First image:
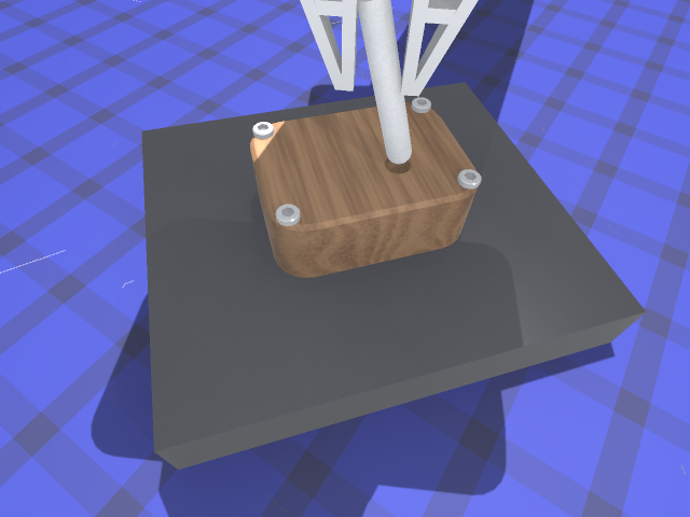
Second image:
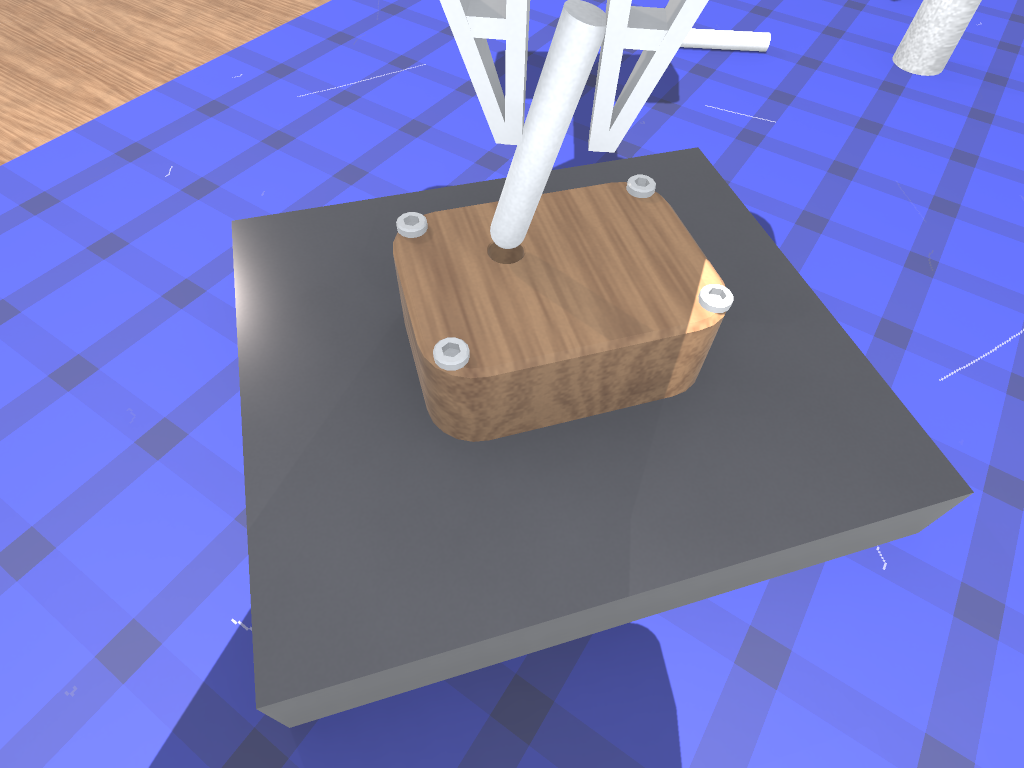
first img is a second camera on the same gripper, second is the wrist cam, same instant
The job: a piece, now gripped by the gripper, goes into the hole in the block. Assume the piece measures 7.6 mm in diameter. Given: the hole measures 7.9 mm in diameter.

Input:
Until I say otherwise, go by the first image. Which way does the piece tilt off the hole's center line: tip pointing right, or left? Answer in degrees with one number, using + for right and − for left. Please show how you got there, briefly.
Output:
Tip at [400, 160]
30 mm back along its center line: [385, 70]
If it were straight, that would be at [415, 68]
The difference has a component of 29.9 px left
At about 3.98 px/mm, that's 29.9 / 3.98 = 7.5 mm
Its upper end leans asin(7.5 / 30) = 14° that way, so its tip points right
Answer: 14
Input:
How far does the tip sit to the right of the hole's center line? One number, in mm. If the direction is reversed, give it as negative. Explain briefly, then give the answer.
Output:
Tip at [400, 160], hole at [397, 164]
Gap along the axis ≈ 1.7 mm
Pushed straight in, it lands at [399, 164]
Its miss has a component of 2.2 px right
Scale that way ≈ 3.25 px/mm
Offset = 2.2 / 3.25 = 0.7 mm
Answer: 0.7
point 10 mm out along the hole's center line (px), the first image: [401, 138]
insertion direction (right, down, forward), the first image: [-0.03, 0.59, 0.81]
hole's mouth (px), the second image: [506, 250]
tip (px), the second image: [503, 243]
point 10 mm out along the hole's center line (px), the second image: [507, 213]
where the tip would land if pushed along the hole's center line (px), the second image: [503, 249]
